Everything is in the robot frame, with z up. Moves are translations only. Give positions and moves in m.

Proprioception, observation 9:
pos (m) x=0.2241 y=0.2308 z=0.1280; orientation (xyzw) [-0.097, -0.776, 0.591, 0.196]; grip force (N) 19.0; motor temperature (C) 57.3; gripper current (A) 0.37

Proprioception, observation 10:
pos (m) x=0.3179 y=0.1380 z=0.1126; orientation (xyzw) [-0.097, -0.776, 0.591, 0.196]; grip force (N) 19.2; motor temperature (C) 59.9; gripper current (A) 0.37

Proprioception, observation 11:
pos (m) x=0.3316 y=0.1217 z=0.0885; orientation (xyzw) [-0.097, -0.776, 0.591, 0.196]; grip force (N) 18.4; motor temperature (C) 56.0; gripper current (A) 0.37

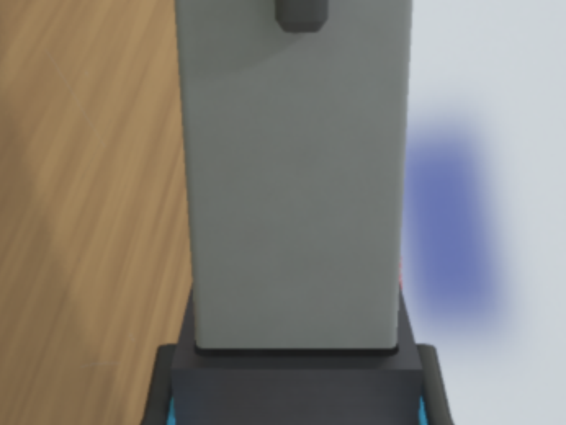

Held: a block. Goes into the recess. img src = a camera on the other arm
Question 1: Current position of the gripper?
x=0.3316 y=0.1217 z=0.0885
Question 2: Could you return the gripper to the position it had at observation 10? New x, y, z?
x=0.3179 y=0.1380 z=0.1126
